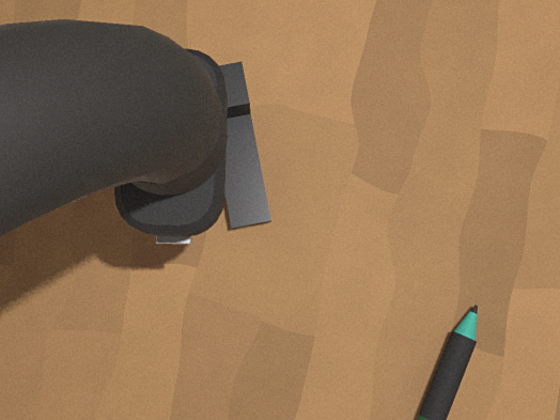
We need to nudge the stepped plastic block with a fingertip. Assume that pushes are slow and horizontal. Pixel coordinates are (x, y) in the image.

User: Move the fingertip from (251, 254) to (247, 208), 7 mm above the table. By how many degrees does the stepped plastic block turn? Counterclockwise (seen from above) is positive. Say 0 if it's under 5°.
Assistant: 0
